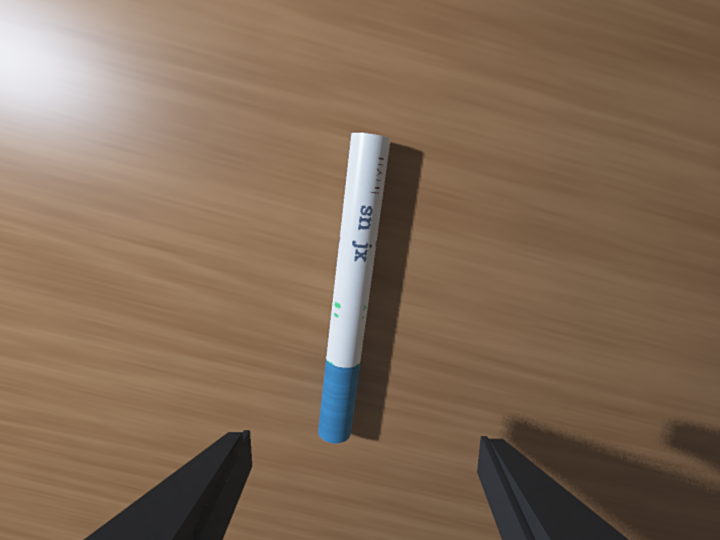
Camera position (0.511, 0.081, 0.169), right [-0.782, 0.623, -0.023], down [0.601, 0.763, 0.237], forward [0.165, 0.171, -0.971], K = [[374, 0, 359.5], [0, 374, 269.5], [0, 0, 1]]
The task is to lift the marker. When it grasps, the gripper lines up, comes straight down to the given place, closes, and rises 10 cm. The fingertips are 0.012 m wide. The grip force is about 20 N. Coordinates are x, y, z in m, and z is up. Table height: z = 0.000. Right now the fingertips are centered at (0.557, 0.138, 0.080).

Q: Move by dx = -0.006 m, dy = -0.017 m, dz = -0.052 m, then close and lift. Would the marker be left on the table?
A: Yes.

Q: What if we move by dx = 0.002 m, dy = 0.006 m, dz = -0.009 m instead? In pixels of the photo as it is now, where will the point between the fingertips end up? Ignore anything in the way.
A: (372, 448)

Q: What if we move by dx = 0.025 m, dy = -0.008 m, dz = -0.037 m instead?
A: (300, 402)
